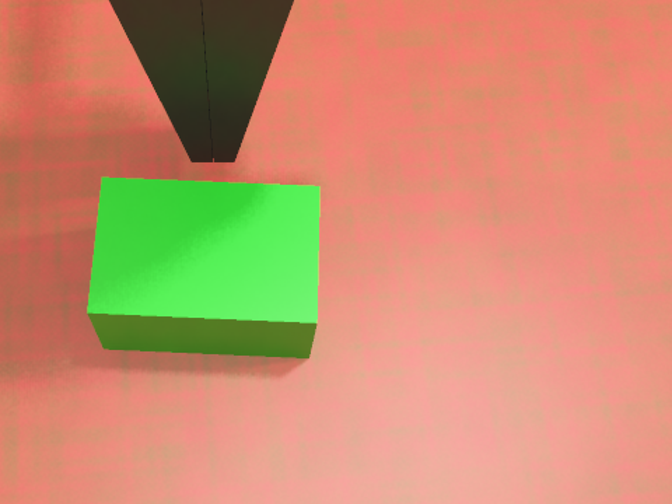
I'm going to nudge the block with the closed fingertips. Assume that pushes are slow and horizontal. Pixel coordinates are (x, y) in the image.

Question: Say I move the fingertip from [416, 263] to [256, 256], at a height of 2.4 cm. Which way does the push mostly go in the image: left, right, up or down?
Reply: left

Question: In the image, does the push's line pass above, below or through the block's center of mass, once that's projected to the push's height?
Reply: Through it

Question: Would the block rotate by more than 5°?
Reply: No
